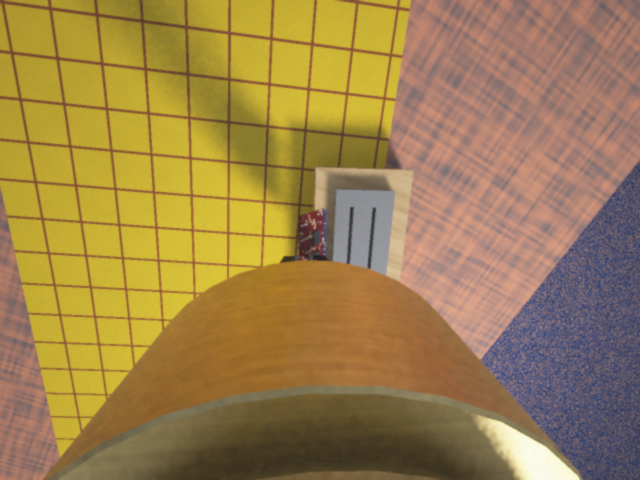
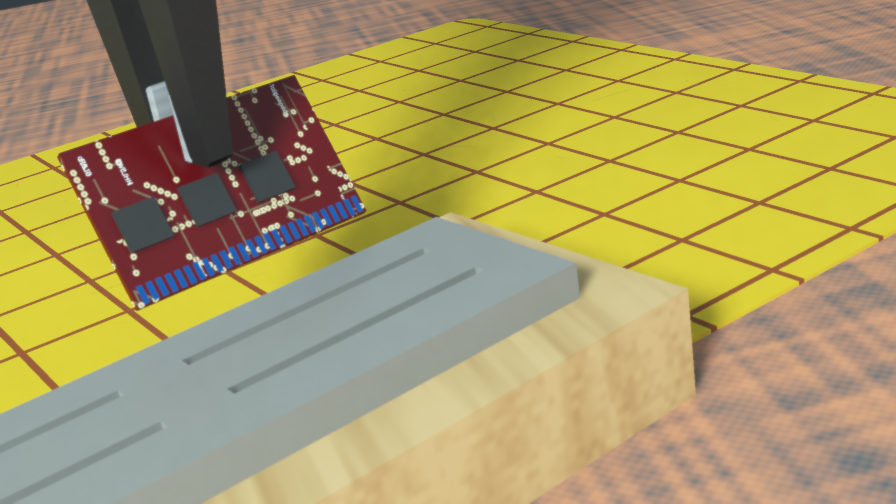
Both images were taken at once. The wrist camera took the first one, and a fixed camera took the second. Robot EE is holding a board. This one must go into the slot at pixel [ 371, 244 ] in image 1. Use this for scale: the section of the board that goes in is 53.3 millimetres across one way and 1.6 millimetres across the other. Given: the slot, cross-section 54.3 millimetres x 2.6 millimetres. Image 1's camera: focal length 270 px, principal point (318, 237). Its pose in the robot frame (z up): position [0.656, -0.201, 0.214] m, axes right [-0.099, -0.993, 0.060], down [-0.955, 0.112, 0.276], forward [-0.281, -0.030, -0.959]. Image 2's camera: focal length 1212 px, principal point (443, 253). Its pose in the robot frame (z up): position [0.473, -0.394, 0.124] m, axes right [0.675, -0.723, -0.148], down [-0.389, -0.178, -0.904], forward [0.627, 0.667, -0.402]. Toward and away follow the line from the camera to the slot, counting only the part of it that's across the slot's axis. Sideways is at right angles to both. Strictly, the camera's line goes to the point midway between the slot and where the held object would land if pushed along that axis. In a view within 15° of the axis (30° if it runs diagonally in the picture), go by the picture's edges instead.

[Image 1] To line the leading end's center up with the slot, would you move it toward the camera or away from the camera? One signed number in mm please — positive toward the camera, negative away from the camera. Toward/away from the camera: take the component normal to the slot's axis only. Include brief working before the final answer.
Image 1: leading end at (325, 245), slot at (371, 244)
Image 2: leading end at (258, 258), slot at (363, 325)
Let g be the gap along the axis, d the offset away from image 1's camera, and s the offset to the right in image 1
s ≈ -29.1 mm
In image 1 it looks -19.2 mm out along the axis: 0.39 g + 0.91 d + 0.17 s = -19.2
In image 2 it looks 16.8 mm out along the axis: 0.9 g - 0.39 d - 0.21 s = 16.8
Solving: g = 4.3 mm, d = -17.5 mm
Final answer: -17.5

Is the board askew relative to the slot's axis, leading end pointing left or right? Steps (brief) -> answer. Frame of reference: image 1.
Leading end at (325, 245)
30 mm back along its center line: (302, 258)
If it were straight, that would be at (329, 261)
The difference has a component of 23.1 px left
At about 1.64 px/mm, that's 23.1 / 1.64 = 14.1 mm
Its back end leans asin(14.1 / 30) = 28° that way, so its leading end points right
Final answer: Right

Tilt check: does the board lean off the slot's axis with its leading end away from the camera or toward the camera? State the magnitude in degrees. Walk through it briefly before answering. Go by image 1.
Leading end at (325, 245)
30 mm back along its center line: (302, 258)
If it were straight, that would be at (329, 261)
The difference has a component of 12.8 px toward the camera
At about 1.56 px/mm, that's 12.8 / 1.56 = 8.2 mm
Its back end leans asin(8.2 / 30) = 16° that way, so its leading end points away from the camera
Final answer: Away, 16°

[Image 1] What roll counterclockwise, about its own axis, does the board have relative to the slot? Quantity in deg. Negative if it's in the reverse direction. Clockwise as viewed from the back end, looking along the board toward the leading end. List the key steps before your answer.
Across its leading end, its midline runs from (324, 209) to (325, 279)
Matched to the slot, that would run from (326, 209) to (323, 279)
So it's rolled about 3° counterclockwise
Final answer: 3
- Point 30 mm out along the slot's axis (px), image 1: (383, 259)
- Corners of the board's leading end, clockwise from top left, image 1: (323, 208), (326, 209), (326, 279), (324, 279)
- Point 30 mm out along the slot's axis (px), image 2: (331, 165)
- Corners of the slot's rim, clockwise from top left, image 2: (226, 388), (475, 266), (484, 270), (234, 393)
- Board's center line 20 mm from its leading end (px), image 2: (211, 168)
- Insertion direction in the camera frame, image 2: [0.15, 0.90, 0.40]
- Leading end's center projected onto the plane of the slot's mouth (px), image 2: (263, 278)
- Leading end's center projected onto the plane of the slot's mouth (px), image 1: (324, 243)

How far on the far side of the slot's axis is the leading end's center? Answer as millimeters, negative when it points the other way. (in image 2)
29.9

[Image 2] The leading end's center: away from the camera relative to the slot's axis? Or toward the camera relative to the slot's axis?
Away

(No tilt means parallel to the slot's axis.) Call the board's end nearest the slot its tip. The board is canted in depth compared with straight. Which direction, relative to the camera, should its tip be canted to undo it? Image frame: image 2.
Away from the camera

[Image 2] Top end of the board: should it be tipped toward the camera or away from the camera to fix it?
toward
